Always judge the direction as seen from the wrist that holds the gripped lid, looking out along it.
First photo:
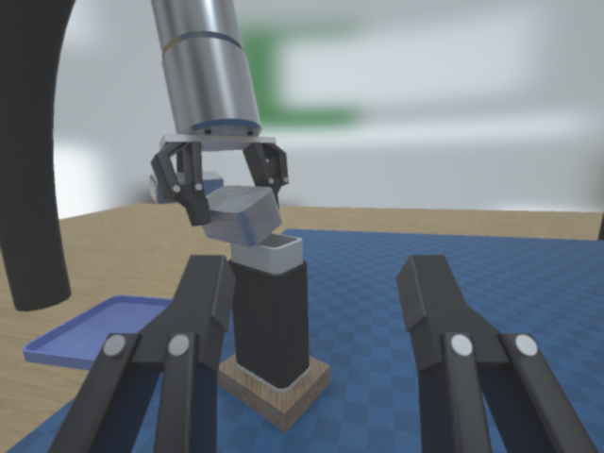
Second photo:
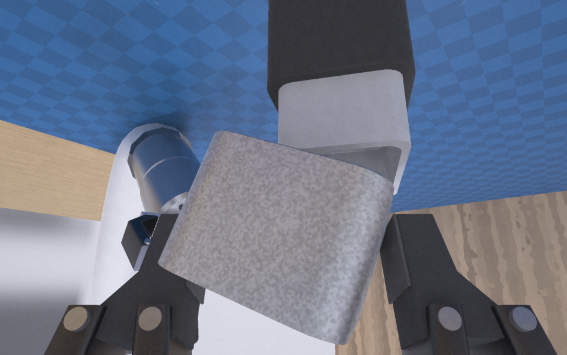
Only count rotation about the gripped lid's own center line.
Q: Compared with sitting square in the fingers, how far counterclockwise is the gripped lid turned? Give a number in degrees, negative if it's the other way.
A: +16

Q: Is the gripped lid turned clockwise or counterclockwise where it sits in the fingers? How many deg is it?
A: 16° counterclockwise
